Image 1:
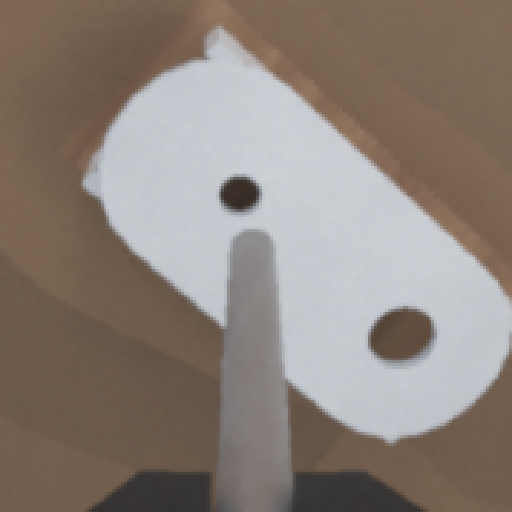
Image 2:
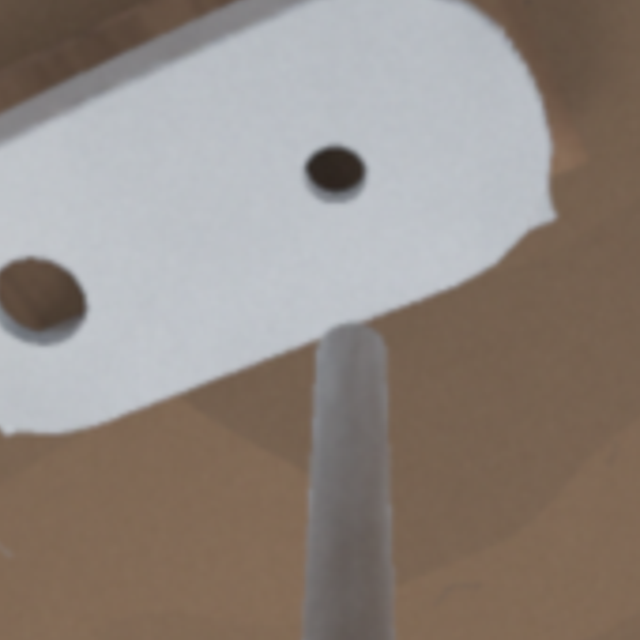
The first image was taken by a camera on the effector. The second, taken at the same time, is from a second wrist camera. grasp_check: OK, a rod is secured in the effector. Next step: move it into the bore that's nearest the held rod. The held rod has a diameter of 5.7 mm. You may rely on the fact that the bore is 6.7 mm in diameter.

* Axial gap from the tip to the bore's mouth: 31 mm
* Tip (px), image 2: (351, 352)
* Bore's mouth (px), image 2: (335, 174)
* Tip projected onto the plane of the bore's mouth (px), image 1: (244, 179)
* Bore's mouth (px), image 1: (240, 196)
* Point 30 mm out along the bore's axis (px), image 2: (323, 328)
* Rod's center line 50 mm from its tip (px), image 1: (254, 466)
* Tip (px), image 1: (252, 249)
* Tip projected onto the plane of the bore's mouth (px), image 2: (357, 189)
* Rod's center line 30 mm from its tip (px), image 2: (348, 591)
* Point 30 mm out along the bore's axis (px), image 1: (246, 267)
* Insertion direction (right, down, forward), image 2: [0.00, -0.55, 0.84]
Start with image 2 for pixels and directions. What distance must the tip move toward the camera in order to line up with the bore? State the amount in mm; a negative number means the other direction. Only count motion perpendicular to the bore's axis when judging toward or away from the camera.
+1
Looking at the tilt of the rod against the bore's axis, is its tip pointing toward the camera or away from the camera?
Away
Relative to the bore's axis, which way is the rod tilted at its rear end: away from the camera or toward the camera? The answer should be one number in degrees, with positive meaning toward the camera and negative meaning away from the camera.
+1.9
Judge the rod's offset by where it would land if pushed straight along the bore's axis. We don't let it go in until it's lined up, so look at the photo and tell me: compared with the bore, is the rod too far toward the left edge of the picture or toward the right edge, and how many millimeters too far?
Toward the right edge, 2 mm
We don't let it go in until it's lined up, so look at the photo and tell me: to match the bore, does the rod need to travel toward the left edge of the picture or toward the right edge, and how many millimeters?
Toward the left edge, 2 mm
